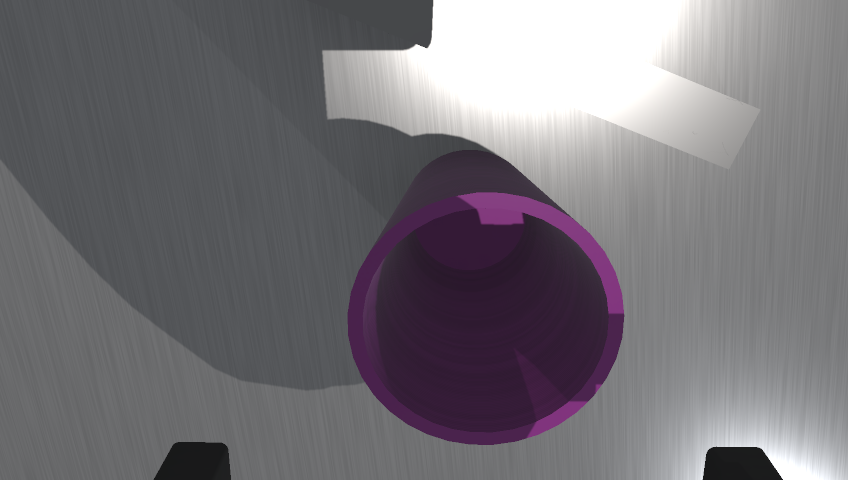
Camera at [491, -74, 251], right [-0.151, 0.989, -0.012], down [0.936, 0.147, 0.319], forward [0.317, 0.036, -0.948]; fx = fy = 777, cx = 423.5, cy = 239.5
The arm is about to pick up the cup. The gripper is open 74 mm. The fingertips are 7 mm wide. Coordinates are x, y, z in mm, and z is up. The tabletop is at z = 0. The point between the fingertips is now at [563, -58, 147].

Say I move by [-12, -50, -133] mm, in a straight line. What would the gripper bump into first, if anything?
The cup

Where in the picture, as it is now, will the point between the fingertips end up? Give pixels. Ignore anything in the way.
[296, 160]
